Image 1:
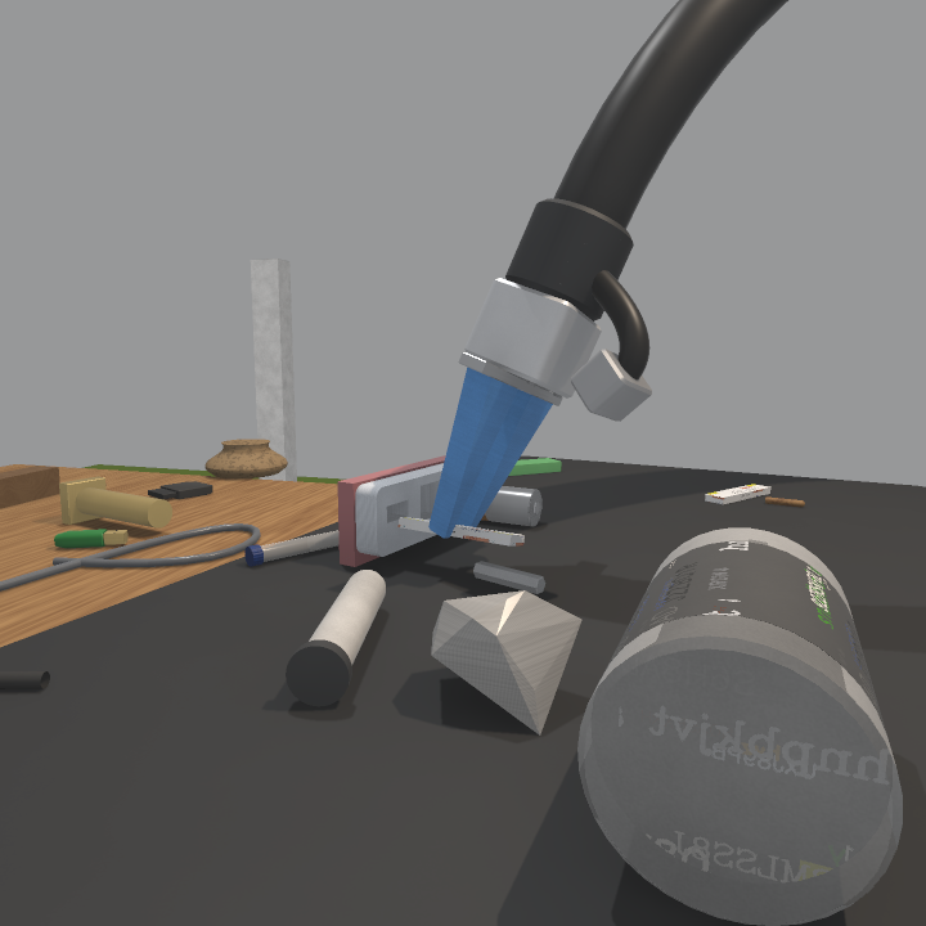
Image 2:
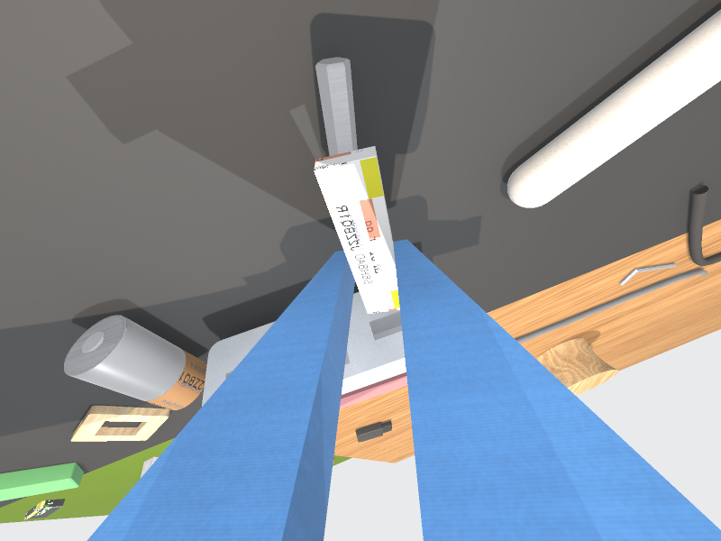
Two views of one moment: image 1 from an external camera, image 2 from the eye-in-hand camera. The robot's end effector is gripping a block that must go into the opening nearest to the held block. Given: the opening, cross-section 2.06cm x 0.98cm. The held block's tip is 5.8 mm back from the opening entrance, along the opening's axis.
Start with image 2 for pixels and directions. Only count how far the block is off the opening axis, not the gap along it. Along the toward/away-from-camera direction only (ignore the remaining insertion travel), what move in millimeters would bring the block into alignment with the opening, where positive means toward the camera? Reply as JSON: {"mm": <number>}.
{"mm": 5.9}

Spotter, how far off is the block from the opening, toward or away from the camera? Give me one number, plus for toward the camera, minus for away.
-5.9 mm

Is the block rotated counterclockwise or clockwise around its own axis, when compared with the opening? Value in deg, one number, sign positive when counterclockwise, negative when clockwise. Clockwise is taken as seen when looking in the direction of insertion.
-14

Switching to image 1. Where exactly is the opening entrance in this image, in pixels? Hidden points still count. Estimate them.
(397, 511)

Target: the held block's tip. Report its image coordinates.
(406, 522)

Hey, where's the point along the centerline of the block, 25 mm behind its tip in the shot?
(443, 528)

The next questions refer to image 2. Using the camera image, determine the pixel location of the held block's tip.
(385, 306)

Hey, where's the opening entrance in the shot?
(393, 323)

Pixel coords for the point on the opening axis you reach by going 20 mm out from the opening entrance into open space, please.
(386, 297)

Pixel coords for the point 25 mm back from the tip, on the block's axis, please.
(375, 270)

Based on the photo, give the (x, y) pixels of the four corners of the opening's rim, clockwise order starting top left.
(368, 321), (411, 307), (419, 324), (374, 340)

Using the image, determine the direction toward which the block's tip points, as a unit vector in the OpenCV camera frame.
[0.22, 0.64, 0.74]

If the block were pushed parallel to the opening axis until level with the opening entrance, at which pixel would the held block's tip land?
(387, 313)

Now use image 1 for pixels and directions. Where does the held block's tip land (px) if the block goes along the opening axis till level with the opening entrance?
(398, 521)

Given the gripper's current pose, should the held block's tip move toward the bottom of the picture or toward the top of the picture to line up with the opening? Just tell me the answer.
Up
